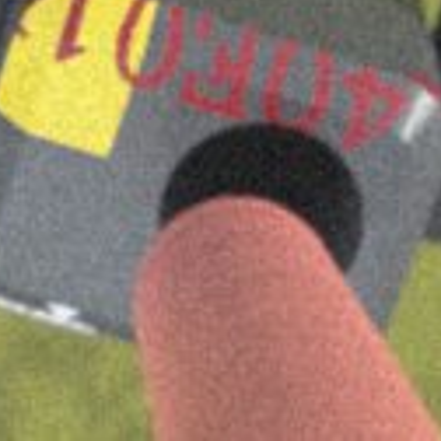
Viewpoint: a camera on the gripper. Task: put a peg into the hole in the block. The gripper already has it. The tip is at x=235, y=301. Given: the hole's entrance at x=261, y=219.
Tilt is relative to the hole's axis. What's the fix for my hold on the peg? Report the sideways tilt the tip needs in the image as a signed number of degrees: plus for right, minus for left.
4.2°
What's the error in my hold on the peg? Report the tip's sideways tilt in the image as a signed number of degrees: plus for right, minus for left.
-4.2°
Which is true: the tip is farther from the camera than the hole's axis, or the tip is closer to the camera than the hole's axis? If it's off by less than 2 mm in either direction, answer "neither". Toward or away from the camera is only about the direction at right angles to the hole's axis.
neither
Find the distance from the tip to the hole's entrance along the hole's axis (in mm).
10 mm
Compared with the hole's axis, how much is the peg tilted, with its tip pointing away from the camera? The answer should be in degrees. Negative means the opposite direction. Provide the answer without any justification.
16.7
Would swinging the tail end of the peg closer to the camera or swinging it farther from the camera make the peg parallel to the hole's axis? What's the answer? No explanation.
farther
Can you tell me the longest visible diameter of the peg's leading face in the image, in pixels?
210 px
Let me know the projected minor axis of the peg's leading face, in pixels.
201 px
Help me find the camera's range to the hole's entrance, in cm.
16.0 cm
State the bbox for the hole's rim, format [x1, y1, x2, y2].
[157, 122, 364, 315]
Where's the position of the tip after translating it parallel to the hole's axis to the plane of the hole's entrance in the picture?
x=234, y=222
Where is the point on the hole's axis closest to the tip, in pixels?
x=264, y=298
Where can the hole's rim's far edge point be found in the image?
x=264, y=315
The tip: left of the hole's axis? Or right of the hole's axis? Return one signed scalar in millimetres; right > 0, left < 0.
-2
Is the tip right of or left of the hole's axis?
left
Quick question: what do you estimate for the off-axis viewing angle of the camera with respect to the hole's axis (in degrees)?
25.5°
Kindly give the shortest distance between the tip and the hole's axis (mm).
2 mm
